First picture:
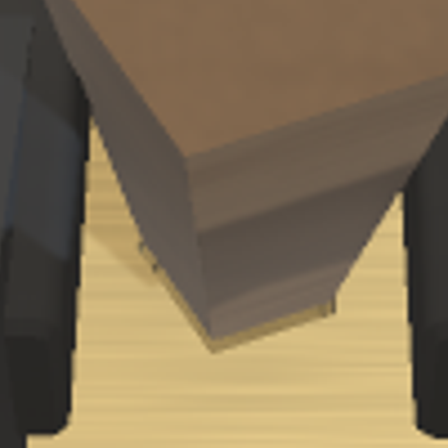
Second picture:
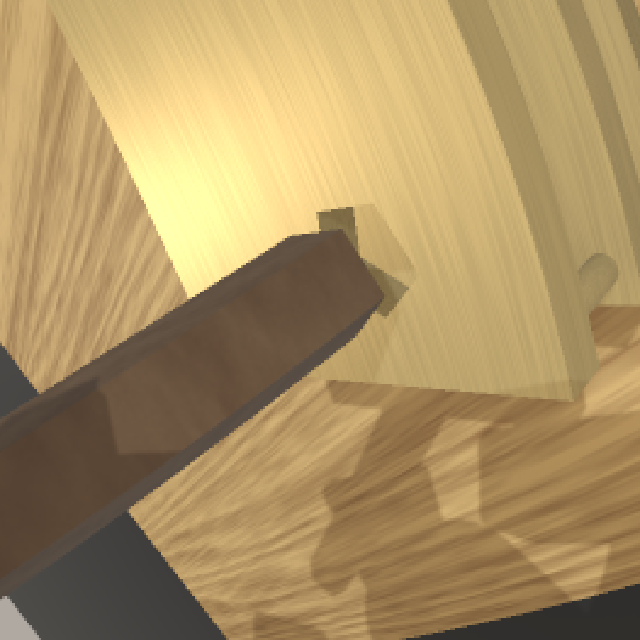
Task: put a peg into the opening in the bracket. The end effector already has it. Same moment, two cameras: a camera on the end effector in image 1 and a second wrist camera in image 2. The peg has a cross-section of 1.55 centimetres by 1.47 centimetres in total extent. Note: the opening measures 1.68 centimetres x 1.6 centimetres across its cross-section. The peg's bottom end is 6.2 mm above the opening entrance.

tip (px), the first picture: (246,238)
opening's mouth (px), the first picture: (246,247)
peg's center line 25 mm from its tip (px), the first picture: (248,200)
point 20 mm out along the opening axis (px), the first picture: (247,219)
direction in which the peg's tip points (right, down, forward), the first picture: [-0.02, 0.25, 0.97]
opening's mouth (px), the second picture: (363,258)
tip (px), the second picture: (334,280)
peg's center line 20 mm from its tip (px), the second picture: (220,359)
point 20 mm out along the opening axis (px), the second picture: (258,333)
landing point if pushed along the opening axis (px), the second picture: (363,258)
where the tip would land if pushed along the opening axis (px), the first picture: (245,246)
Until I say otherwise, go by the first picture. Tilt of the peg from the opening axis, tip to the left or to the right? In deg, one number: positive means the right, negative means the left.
0
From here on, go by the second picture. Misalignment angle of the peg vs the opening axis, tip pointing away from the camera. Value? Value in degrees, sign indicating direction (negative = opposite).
0
